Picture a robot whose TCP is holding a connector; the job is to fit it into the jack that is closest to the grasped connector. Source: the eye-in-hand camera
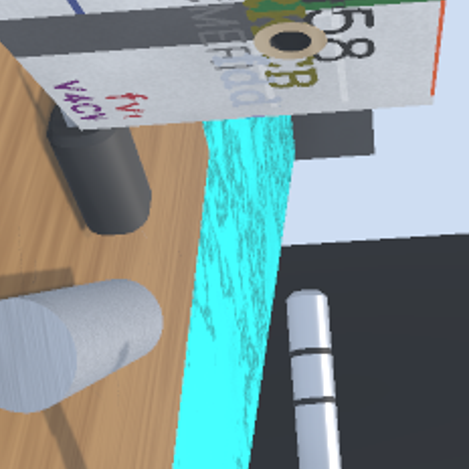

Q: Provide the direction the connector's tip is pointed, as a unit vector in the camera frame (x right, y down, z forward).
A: [-0.08, -1.00, 0.05]
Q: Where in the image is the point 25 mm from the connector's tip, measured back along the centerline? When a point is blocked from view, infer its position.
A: (319, 454)
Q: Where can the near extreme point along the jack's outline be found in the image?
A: (289, 30)
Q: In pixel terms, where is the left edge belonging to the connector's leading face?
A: (292, 294)
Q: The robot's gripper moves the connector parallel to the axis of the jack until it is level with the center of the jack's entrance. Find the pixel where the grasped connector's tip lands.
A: (291, 43)
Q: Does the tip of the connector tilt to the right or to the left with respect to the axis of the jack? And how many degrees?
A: Left, 1 deg
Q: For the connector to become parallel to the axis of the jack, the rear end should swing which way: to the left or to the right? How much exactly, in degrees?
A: Left, 1 deg
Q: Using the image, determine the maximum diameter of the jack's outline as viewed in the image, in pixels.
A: 42 px
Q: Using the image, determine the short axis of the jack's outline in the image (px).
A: 21 px
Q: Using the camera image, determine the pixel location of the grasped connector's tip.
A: (306, 293)
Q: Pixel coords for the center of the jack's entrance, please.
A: (290, 41)
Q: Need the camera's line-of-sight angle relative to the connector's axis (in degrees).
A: 78 deg
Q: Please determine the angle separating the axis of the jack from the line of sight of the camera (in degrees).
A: 63 deg
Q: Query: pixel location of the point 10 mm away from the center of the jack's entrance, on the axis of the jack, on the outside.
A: (294, 104)
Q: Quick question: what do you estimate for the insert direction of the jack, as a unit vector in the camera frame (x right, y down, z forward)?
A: [-0.06, -1.00, 0.05]
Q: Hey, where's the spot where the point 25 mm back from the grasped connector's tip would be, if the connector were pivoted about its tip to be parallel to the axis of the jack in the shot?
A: (315, 454)
